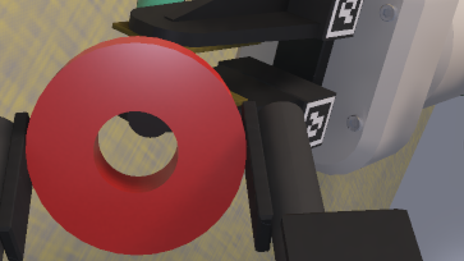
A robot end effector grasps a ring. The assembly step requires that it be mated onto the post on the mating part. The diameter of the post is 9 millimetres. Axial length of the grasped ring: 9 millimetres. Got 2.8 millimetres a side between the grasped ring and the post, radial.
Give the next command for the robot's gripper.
Tilt the ring's tail end 8° further from the camera, pivoting on its leading end. Then guide it straight on.
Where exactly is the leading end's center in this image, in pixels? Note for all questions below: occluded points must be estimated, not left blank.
(137, 138)
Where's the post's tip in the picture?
(150, 117)
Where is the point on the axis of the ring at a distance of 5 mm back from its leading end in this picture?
(136, 146)
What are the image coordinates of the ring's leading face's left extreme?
(35, 126)
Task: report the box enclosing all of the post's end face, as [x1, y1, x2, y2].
[127, 95, 172, 137]
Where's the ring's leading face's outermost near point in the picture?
(149, 36)
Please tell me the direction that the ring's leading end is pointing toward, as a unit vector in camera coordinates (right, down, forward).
[0.01, -0.22, 0.97]
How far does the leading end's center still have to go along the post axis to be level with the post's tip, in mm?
11 mm
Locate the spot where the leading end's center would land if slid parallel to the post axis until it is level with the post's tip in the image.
(141, 115)
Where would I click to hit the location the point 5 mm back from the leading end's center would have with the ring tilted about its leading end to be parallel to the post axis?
(136, 149)
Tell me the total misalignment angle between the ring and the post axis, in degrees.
8°
